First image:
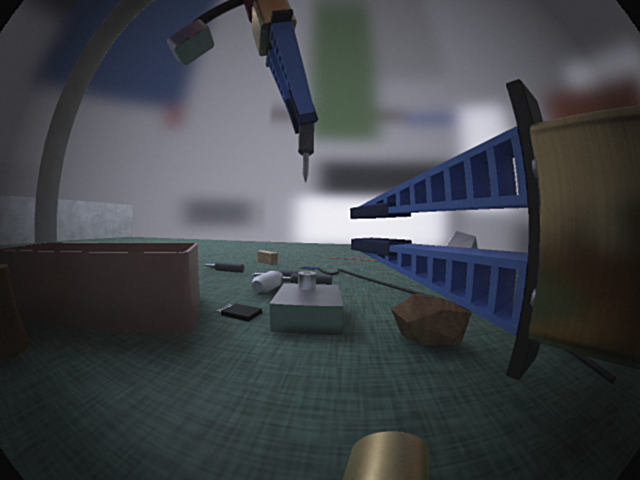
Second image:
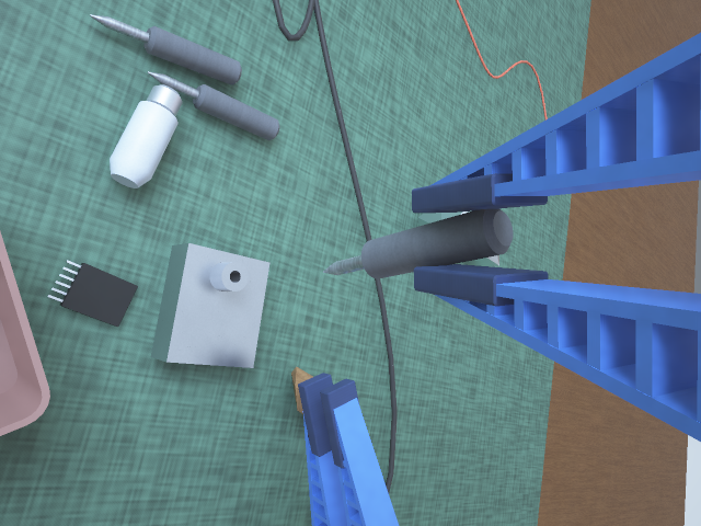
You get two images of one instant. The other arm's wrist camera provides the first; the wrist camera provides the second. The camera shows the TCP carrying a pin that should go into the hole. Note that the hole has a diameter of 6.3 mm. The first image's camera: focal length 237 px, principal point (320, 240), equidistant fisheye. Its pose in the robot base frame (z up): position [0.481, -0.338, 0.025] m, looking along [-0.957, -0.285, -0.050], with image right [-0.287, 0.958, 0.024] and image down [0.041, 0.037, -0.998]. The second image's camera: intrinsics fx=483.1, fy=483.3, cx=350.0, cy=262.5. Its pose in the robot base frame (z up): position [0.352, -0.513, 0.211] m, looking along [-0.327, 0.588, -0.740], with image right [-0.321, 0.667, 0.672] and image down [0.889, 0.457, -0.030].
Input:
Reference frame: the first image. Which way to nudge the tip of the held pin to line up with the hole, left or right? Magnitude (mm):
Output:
right, 3 mm

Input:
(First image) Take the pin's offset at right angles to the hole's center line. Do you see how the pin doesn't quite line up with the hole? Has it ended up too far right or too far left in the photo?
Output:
It's ended up too far left.

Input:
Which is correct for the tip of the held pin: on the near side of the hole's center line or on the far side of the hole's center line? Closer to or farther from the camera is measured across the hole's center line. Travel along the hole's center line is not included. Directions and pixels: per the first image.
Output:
far side

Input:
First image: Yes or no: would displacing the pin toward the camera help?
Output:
Yes

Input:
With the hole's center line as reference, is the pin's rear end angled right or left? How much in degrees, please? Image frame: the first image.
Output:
left, 1°

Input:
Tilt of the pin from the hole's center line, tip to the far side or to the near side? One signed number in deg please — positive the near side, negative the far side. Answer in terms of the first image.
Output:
8
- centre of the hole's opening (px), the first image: (307, 273)
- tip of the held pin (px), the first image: (305, 182)
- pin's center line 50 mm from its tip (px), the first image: (306, 131)
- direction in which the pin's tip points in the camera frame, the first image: [0.00, 1.00, -0.08]
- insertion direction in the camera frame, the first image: [-0.02, 1.00, 0.05]
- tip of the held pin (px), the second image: (324, 271)
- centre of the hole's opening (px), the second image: (235, 276)
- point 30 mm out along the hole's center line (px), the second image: (267, 276)
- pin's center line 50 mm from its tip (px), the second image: (422, 248)
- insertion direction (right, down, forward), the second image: [-0.67, 0.03, 0.74]
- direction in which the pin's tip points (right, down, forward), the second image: [-0.66, 0.16, 0.73]
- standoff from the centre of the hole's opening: 76 mm
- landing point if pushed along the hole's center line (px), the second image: (229, 274)
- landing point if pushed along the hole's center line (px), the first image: (303, 272)
